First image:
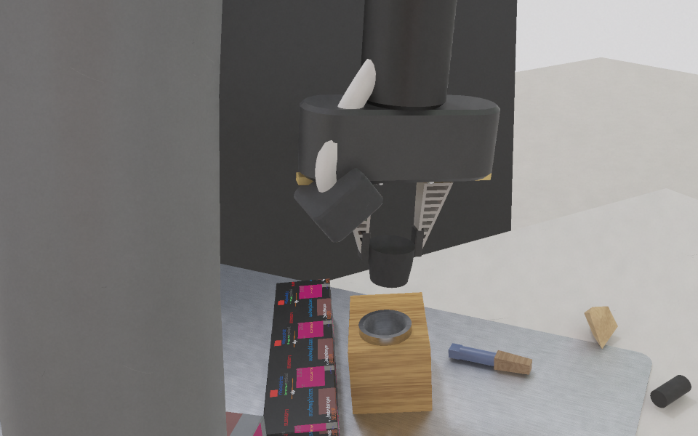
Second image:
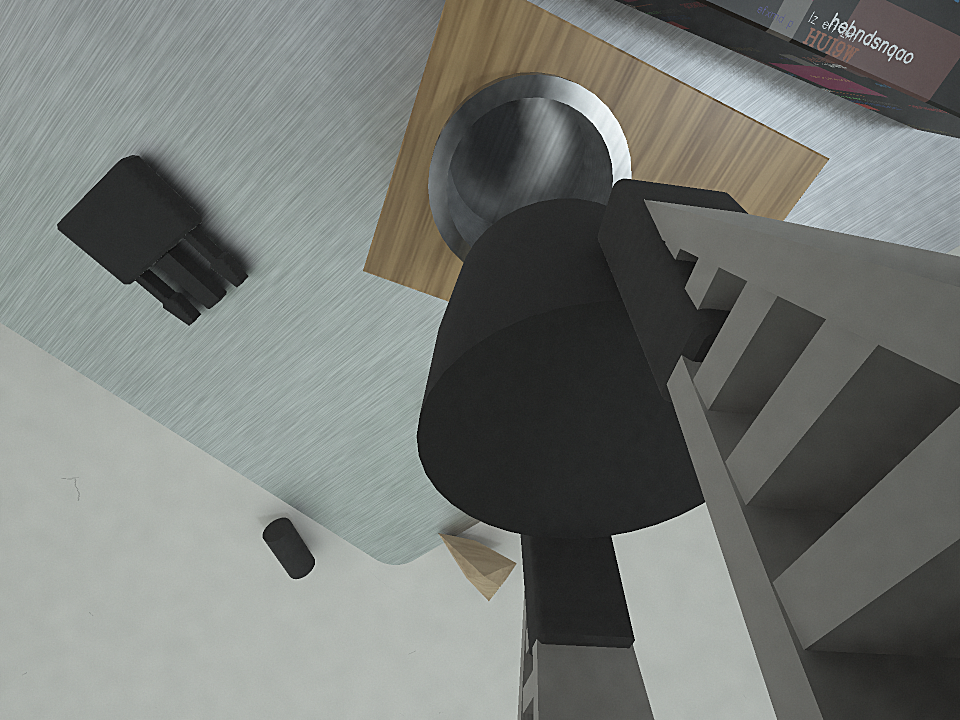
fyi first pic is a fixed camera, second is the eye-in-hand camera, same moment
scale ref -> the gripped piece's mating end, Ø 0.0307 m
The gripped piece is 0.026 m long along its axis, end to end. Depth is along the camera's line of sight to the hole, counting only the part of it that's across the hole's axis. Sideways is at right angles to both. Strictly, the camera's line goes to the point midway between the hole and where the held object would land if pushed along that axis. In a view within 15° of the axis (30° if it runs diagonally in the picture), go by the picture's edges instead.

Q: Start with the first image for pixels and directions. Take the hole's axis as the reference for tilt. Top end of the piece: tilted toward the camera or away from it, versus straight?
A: Away
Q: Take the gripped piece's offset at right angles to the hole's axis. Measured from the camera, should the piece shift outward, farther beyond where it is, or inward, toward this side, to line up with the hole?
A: Inward
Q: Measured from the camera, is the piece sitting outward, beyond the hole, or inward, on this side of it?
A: Outward
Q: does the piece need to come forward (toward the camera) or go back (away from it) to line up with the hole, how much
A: forward, 1.9 mm
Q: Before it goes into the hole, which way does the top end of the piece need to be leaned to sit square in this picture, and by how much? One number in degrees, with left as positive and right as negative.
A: 6.9°
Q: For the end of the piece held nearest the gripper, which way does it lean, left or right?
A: right
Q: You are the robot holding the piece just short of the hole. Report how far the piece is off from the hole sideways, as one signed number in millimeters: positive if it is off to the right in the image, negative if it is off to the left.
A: +4.4 mm
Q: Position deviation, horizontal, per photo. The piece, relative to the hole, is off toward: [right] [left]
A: Right
